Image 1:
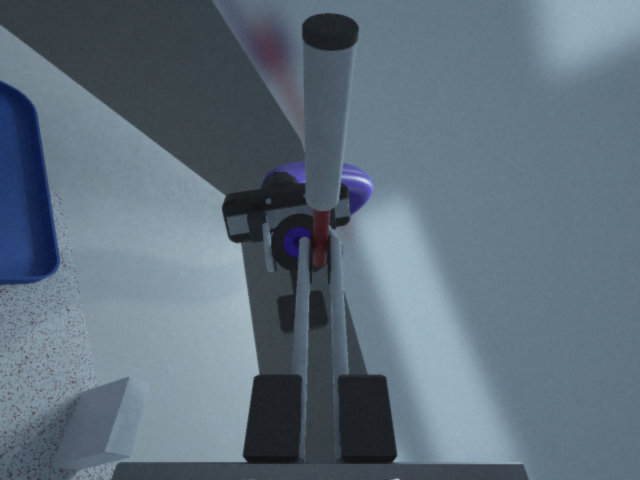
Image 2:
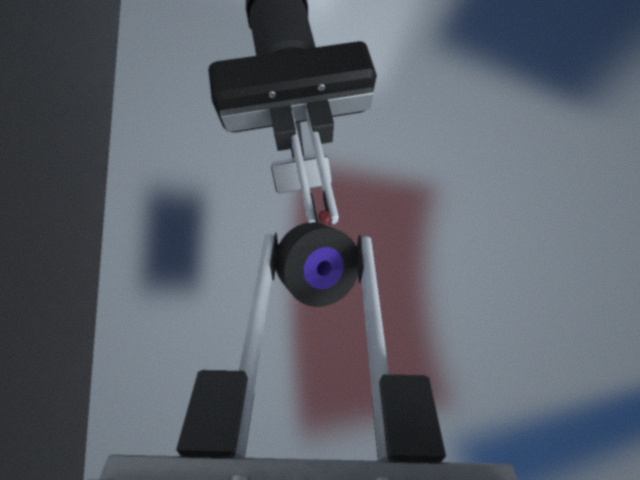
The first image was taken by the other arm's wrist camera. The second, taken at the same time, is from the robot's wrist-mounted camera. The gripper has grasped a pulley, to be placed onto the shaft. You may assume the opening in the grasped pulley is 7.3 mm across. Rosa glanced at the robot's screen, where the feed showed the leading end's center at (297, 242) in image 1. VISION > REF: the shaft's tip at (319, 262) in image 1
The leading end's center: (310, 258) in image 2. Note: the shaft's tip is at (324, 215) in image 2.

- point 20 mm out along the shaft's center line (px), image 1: (318, 280)
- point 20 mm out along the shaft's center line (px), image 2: (325, 205)
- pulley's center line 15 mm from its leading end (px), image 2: (321, 266)
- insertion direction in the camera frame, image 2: [-0.01, 0.17, 0.98]
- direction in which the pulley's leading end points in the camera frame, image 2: [-0.38, -0.20, 0.90]
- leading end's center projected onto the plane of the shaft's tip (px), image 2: (310, 261)
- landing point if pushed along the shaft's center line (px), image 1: (296, 224)
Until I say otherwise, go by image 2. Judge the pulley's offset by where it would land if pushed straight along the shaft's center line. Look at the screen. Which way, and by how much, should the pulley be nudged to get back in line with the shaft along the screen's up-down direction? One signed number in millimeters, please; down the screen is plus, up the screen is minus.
-26.8 mm
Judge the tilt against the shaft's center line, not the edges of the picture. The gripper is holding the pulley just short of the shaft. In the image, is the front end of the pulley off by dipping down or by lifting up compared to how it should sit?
up
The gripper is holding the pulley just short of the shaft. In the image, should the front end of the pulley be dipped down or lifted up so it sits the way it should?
down
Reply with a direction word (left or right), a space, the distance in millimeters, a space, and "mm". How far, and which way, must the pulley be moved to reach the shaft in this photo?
right 7.7 mm
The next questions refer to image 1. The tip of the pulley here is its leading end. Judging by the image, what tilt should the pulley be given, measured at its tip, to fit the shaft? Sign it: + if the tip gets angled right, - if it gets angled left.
17.8°
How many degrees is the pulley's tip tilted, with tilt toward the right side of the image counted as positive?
-17.8°
